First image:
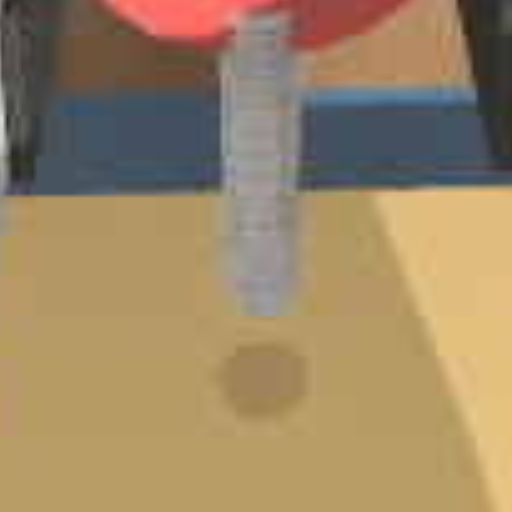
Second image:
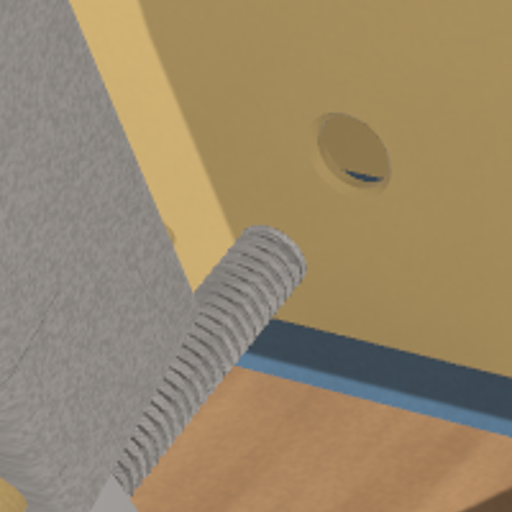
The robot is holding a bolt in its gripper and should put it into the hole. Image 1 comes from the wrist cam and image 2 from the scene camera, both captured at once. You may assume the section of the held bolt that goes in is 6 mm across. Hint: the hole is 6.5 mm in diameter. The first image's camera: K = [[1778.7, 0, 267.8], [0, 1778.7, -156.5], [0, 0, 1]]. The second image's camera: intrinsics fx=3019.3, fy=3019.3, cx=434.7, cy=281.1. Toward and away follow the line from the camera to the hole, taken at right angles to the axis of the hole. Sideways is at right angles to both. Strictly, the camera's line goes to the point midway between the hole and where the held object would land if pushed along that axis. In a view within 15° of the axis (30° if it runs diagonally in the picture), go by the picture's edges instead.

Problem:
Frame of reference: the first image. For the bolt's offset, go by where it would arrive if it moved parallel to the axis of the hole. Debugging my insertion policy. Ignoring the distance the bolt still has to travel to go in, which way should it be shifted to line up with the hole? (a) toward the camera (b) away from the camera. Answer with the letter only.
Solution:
a
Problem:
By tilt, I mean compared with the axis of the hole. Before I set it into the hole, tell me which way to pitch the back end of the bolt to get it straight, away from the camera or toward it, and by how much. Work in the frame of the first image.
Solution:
Toward the camera by 10°
